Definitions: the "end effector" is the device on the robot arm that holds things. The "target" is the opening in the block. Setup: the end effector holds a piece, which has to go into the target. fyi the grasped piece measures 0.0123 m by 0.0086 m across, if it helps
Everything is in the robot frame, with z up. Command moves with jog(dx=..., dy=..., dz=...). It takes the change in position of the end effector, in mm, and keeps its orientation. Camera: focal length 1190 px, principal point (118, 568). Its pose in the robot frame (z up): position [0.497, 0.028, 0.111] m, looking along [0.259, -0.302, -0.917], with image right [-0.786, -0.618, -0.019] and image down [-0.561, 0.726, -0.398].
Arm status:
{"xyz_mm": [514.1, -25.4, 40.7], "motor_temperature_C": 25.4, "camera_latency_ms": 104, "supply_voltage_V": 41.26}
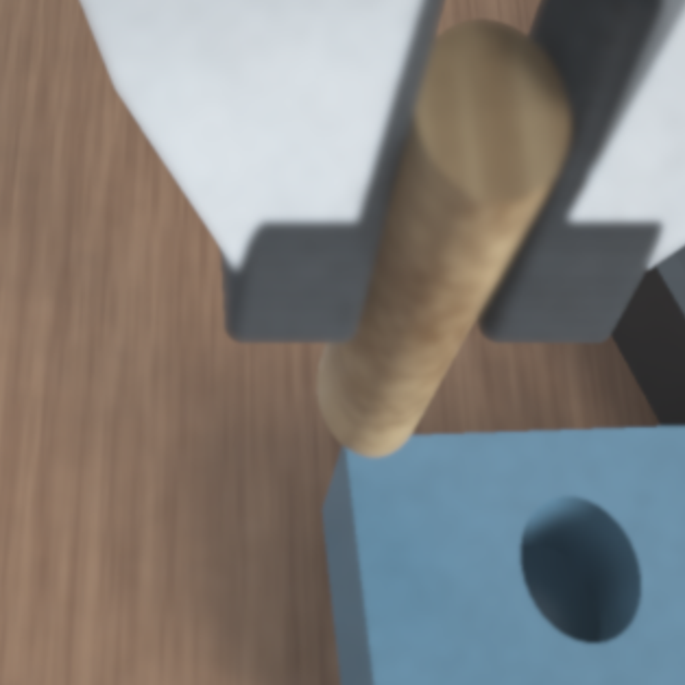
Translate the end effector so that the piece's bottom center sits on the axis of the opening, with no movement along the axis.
jog(dx=-22.4, dy=-2.8, dz=0.0)
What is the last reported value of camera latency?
104 ms
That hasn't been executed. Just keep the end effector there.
jog(dx=0.0, dy=0.0, dz=0.0)
